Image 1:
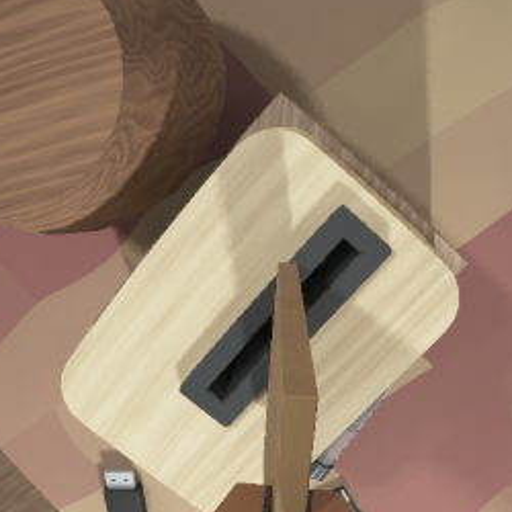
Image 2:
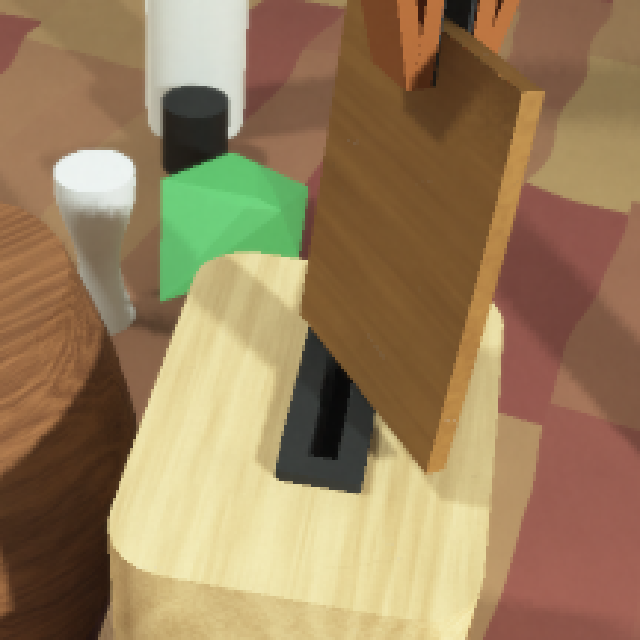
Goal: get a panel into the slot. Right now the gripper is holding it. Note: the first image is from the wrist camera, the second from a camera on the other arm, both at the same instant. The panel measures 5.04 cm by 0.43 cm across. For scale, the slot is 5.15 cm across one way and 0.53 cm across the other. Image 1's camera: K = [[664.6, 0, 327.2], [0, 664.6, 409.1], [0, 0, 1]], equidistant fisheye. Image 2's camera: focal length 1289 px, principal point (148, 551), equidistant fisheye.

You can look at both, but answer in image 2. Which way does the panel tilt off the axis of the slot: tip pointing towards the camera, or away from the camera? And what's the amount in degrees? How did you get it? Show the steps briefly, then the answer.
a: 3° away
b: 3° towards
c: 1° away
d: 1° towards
If it were straight, the panel would be seen about 48° from end-on
It's seen about 51° from end-on
Its rear end leans 51 - 48 = 3° away from the camera, so its tip points towards the camera
Answer: b
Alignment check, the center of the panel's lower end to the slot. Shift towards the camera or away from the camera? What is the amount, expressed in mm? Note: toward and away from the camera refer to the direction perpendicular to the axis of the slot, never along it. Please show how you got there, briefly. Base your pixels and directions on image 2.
Image 2: tip at (368, 387), slot at (341, 367)
Image 1: tip at (278, 363), slot at (280, 323)
Let g be the gap along the axis, d the offset away from image 2's camera, and s the offset to the right in image 2
s ≈ 5.8 mm
In image 2 it looks -3.3 mm out along the axis: 0.75 g + 0.66 d - 0.01 s = -3.3
In image 1 it looks 9.7 mm out along the axis: 0.31 g - 0.85 d + 0.43 s = 9.7
Solving: g = 2.4 mm, d = -7.6 mm
Answer: Away, 7.6 mm
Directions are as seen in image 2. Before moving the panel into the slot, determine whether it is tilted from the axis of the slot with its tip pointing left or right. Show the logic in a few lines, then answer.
Tip at (368, 387)
50 mm back along its center line: (413, 166)
If it were straight, that would be at (397, 172)
The difference has a component of 15.7 px right
At about 5.89 px/mm, that's 15.7 / 5.89 = 2.7 mm
Its rear end leans asin(2.7 / 50) = 3° that way, so its tip points left
Answer: Left
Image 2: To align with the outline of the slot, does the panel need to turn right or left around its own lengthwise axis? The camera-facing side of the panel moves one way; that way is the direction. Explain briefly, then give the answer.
Across its tip, its midline runs from (358, 389) to (377, 385)
Matched to the slot, that would run from (357, 385) to (379, 389)
So it's rolled about 36° right
Answer: Left
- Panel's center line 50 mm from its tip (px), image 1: (282, 464)
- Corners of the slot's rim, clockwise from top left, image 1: (343, 237), (360, 252), (223, 401), (206, 388)
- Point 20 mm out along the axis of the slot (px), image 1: (274, 351)
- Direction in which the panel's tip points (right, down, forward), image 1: [-0.08, -0.42, 0.90]
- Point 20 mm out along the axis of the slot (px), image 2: (350, 288)
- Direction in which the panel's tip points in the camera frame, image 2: [-0.05, 0.67, 0.74]
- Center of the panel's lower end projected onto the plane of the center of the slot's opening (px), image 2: (367, 396)
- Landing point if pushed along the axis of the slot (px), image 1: (279, 359)
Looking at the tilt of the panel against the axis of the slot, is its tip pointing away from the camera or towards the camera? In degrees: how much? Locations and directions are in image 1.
Away, 1°
